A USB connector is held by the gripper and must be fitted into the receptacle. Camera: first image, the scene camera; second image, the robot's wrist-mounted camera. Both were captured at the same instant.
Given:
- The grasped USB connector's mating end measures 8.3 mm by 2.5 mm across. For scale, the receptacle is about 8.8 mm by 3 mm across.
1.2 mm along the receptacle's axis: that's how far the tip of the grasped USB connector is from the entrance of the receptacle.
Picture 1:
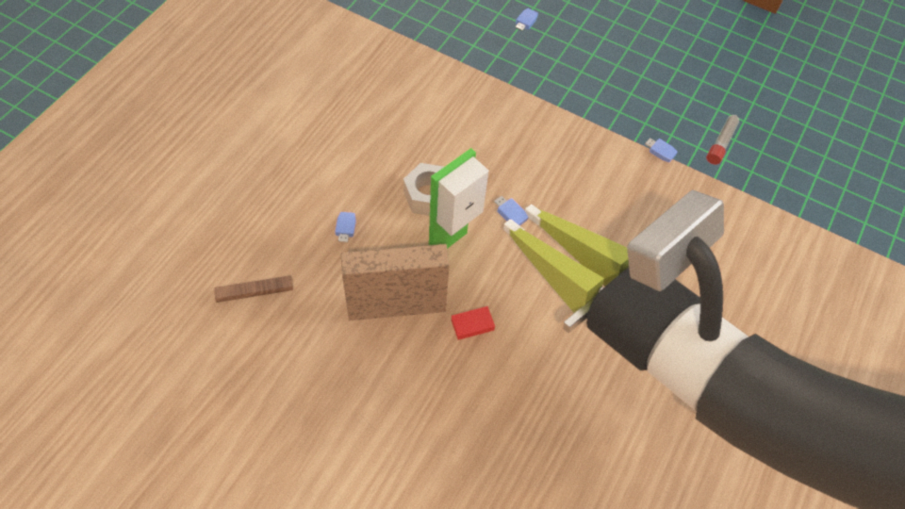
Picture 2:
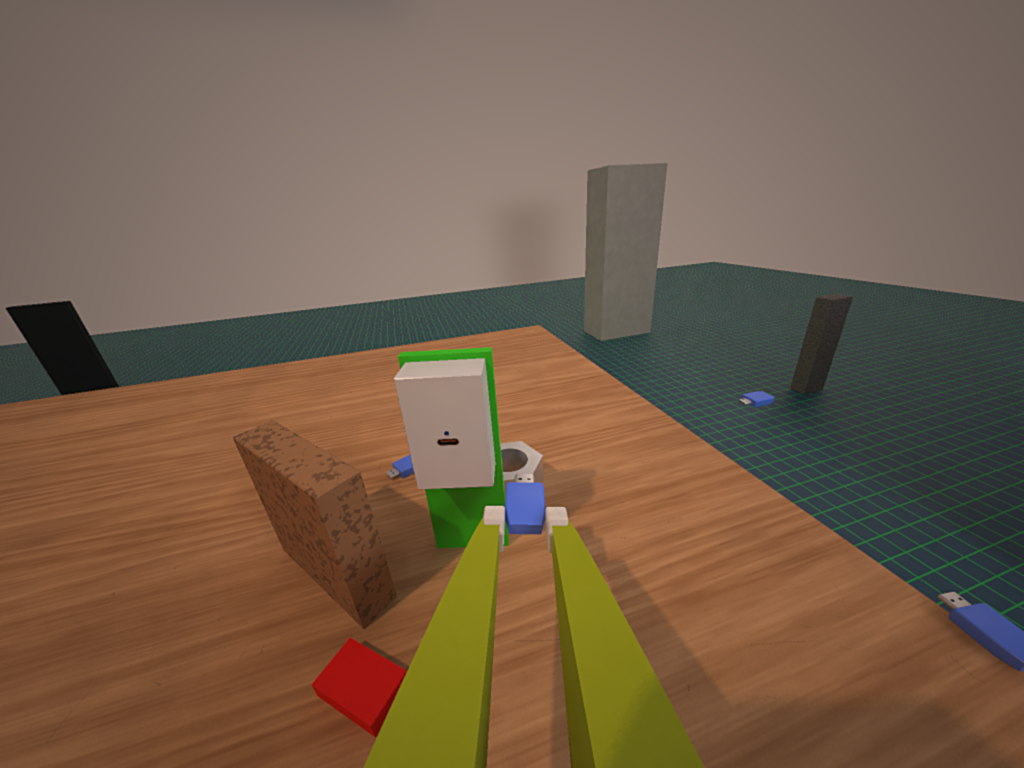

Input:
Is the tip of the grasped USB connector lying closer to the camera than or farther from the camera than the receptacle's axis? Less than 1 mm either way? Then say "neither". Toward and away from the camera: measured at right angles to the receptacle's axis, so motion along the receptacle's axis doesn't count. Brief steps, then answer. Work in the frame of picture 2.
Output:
Picture 2: leading end at (524, 475), receptacle at (448, 442)
Picture 1: leading end at (498, 198), receptacle at (469, 206)
Let g be the gap along the axis, d the offset away from picture 2's camera, and s the offset to the right in picture 2
s ≈ 33.3 mm
In picture 2 it looks 5.3 mm out along the axis: 0.58 g + 0.8 d - 0.15 s = 5.3
In picture 1 it looks 12.2 mm out along the axis: 0.93 g + 0.3 d + 0.23 s = 12.2
Solving: g = 1.0 mm, d = 12.2 mm
So: Farther
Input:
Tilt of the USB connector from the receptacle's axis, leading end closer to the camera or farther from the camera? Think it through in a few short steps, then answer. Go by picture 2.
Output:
Leading end at (524, 475)
20 mm back along its center line: (525, 512)
If it were straight, that would be at (525, 510)
The difference has a component of 2.8 px farther from the camera
At about 2.03 px/mm, that's 2.8 / 2.03 = 1.4 mm
Its tail end leans asin(1.4 / 20) = 4° that way, so its leading end points closer to the camera
So: Closer
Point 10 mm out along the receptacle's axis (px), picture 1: (478, 214)
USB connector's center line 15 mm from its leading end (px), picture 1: (511, 211)
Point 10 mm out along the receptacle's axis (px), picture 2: (443, 456)
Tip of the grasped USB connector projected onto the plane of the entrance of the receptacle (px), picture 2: (524, 473)
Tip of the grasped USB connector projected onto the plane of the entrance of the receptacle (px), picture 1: (496, 197)
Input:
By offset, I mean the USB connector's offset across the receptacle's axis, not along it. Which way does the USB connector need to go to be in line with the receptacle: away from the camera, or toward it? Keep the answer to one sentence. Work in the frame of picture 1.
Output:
It needs to go toward the camera.
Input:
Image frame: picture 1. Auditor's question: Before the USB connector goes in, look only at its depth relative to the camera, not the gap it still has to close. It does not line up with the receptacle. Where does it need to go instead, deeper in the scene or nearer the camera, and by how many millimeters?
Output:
Nearer the camera, 30.0 mm
